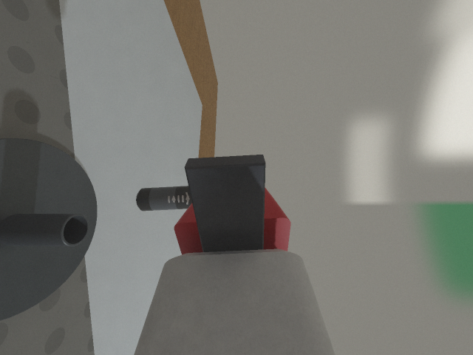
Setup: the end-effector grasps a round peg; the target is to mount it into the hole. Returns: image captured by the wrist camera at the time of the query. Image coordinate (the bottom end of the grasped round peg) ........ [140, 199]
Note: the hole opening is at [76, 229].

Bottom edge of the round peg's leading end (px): [140, 208]
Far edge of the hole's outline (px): [87, 228]
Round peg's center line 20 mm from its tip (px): [167, 198]
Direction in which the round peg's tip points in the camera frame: [-1.00, 0.05, 0.02]
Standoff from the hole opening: 36 mm
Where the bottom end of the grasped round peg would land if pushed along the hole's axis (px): [94, 200]
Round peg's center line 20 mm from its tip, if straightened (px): [166, 199]
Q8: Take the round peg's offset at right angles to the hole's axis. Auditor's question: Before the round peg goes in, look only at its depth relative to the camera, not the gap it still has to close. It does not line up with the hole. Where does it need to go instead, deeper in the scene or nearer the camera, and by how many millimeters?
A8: Nearer the camera, 13 mm
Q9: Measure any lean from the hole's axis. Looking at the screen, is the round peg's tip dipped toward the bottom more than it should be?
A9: Yes
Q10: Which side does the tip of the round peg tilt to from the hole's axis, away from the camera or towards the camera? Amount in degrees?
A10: 3° towards
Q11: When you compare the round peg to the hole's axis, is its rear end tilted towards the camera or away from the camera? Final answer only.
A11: Away
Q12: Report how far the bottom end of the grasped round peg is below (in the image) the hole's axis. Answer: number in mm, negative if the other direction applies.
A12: -21
